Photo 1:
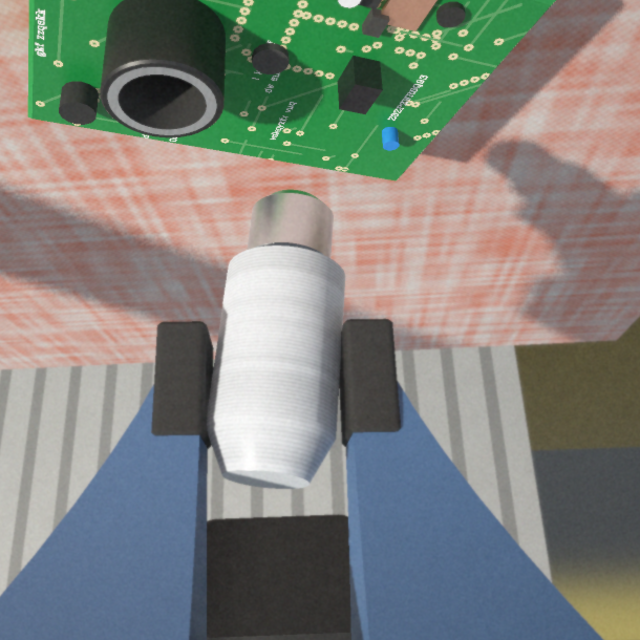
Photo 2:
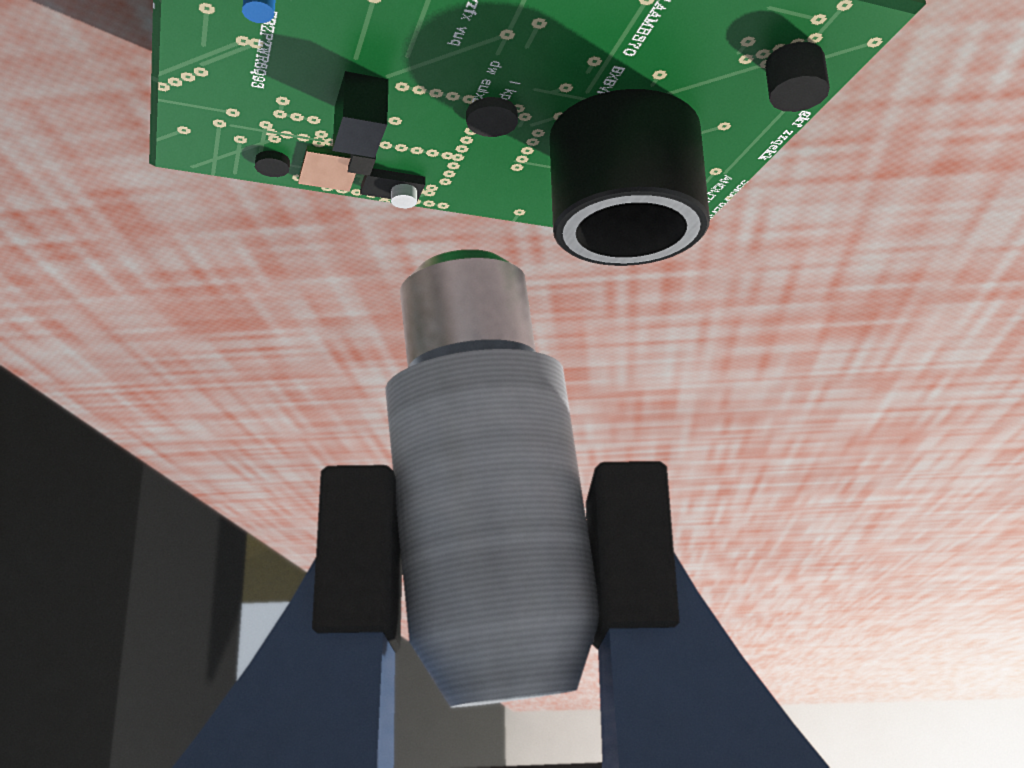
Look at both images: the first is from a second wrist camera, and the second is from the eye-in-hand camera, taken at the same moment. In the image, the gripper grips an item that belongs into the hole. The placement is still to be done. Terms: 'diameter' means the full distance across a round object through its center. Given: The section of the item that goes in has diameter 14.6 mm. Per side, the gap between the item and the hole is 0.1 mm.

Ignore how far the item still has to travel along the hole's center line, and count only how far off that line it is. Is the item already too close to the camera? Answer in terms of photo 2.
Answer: Yes
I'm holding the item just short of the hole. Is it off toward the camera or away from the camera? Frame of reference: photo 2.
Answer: It's off toward the camera.
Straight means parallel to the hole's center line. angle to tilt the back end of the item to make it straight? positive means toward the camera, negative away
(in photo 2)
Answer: +3°
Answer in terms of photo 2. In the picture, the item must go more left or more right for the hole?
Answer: More right
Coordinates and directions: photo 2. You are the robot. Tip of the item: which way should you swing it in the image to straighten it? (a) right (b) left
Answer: a
